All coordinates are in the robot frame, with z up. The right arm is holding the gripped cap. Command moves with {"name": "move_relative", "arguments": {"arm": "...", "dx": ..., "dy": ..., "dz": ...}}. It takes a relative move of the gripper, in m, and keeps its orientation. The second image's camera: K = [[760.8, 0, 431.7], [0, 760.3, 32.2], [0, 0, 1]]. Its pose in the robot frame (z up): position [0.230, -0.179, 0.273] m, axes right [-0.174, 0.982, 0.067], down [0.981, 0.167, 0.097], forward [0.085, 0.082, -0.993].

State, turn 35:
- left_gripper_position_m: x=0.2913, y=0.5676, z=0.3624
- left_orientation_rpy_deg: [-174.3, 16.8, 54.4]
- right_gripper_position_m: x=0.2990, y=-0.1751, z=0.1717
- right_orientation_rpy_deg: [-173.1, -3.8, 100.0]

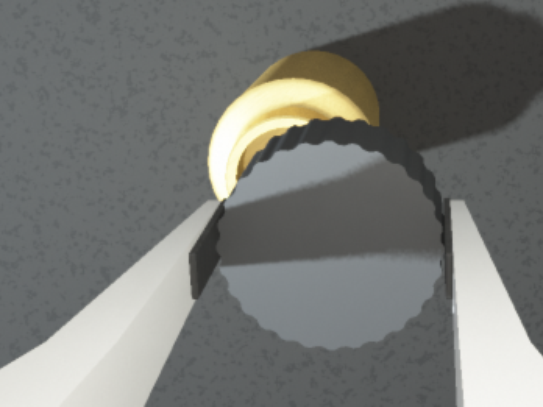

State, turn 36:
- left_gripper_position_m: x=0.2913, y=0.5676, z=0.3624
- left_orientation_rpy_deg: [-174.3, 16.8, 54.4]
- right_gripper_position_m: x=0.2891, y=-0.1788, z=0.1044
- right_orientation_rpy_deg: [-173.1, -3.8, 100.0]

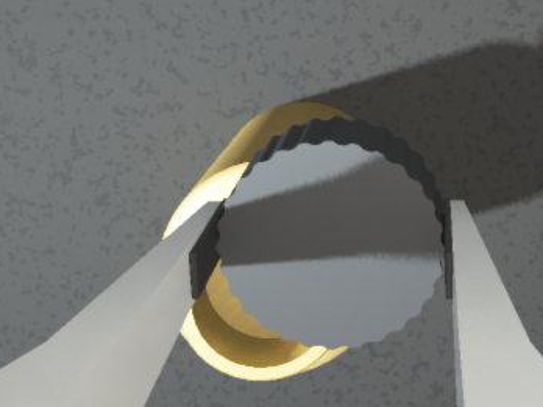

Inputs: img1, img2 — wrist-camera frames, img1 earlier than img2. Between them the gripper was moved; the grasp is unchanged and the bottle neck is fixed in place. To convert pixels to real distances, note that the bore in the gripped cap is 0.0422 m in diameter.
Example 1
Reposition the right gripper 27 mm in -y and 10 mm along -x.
{"name": "move_relative", "arguments": {"arm": "right", "dx": -0.0100, "dy": -0.0270, "dz": 0.0000}}

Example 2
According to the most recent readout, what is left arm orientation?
[-174.3, 16.8, 54.4]
